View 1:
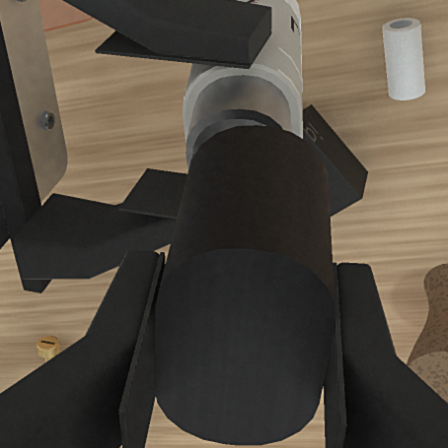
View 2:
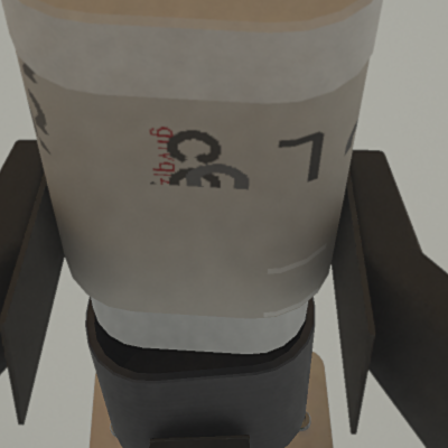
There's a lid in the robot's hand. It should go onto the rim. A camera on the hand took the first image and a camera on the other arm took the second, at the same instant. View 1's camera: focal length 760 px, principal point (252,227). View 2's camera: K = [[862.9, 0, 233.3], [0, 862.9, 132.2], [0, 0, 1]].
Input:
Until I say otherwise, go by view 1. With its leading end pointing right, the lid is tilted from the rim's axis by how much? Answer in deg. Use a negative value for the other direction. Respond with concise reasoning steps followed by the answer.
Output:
Leading end at (253,219)
30 mm back along its center line: (242,338)
If it were straight, that would be at (245,343)
The difference has a component of 3.4 px left
At about 7.13 px/mm, that's 3.4 / 7.13 = 0.5 mm
Its rear end leans asin(0.5 / 30) = 1° that way, so its leading end points right
Answer: 1

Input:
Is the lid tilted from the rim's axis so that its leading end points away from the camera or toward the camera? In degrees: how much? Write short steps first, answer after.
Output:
If it were straight, the lid would be seen about 36° from end-on
It's seen about 34° from end-on
Its rear end leans 36 - 34 = 2° toward the camera, so its leading end points away from the camera
Answer: 2° away

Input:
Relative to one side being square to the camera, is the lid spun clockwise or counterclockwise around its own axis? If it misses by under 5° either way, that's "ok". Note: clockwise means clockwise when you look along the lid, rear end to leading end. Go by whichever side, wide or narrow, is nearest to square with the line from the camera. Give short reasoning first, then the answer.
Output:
Across its leading end, its midline runs from (185,212) to (321,226)
Square to the camera, that would run from (185,213) to (321,226)
So it's rolled about 1° clockwise
Answer: ok

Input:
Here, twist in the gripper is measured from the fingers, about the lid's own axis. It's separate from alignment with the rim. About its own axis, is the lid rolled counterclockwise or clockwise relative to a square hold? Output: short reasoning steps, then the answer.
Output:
Across its leading end, its midline runs from (185,212) to (321,226)
Square in the fingers, that would run from (185,215) to (322,223)
So it's rolled about 3° clockwise
Answer: clockwise

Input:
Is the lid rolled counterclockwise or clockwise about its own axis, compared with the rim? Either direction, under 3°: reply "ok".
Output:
clockwise

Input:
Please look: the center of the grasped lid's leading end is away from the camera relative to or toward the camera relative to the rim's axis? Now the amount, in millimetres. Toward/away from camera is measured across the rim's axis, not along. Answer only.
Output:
0.0 mm
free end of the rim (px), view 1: (240,186)
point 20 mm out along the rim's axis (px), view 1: (234,254)
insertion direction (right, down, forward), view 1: [0.04, -0.59, 0.80]
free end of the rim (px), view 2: (200,292)
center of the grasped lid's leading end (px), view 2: (200,309)
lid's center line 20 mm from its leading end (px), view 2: (205,367)
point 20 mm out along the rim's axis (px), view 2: (202,354)
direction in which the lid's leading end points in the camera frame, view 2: [-0.02, -0.67, -0.75]
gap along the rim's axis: 9.9 mm
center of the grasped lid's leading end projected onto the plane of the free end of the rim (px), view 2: (199,276)
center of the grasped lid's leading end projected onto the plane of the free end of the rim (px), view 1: (256,188)

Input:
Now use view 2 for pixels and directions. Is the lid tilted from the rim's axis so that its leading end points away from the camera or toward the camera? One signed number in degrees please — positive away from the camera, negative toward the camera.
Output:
1

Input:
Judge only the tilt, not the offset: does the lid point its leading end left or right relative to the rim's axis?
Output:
left

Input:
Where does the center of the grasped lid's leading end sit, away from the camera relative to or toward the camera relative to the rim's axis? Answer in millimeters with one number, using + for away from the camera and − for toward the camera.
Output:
2.8

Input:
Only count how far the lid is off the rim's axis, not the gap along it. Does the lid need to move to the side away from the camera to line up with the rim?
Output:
No
